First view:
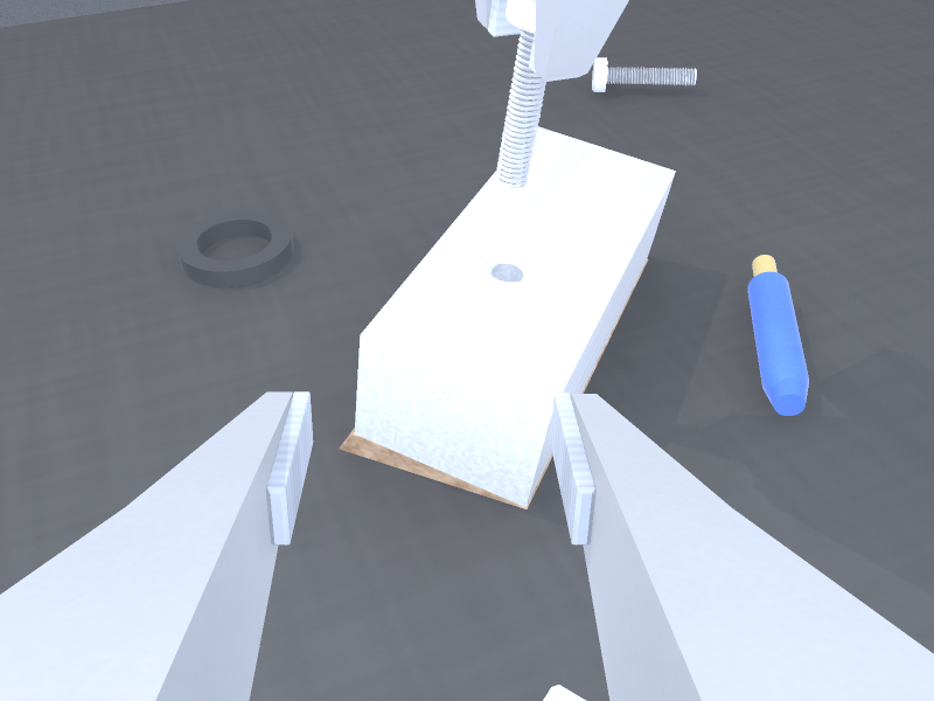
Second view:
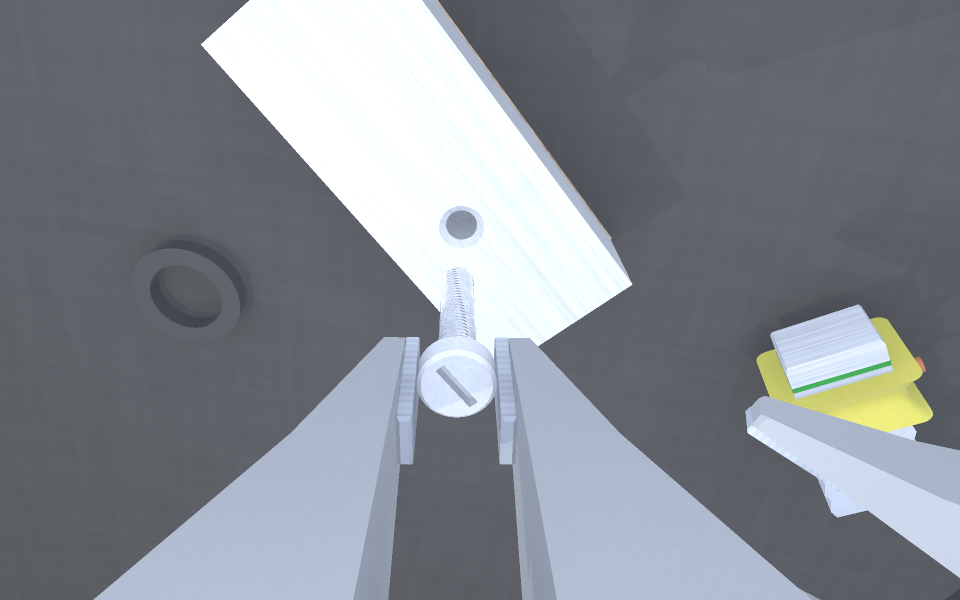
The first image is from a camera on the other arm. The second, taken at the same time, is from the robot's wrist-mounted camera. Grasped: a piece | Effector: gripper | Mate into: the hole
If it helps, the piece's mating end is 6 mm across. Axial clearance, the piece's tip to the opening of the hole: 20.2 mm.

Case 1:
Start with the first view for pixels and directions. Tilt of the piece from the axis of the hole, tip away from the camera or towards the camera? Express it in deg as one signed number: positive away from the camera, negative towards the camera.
0
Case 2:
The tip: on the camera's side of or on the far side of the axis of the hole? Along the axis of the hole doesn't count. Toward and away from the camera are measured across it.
camera's side
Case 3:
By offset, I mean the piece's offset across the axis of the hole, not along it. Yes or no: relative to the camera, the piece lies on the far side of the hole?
No
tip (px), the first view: [510, 181]
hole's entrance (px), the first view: [508, 267]
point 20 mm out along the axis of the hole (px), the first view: [525, 182]
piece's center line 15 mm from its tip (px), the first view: [524, 107]
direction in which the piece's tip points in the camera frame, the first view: [-0.12, 0.72, 0.68]
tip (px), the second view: [457, 281]
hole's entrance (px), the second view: [461, 227]
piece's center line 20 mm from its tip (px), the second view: [457, 334]
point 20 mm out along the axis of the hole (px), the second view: [461, 267]
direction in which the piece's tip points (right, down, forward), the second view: [-0.02, -0.45, 0.89]
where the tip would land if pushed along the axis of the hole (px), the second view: [457, 239]
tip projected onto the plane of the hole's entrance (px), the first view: [494, 268]
